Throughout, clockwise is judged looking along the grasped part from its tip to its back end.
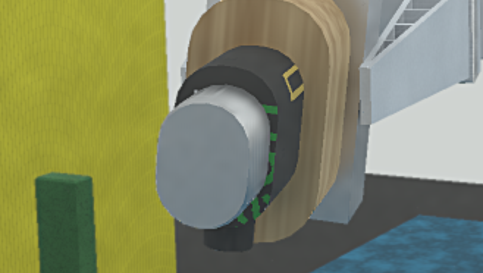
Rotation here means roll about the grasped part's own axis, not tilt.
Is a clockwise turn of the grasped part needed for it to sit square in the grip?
No

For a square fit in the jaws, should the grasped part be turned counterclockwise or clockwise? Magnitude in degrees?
Counterclockwise, 7°
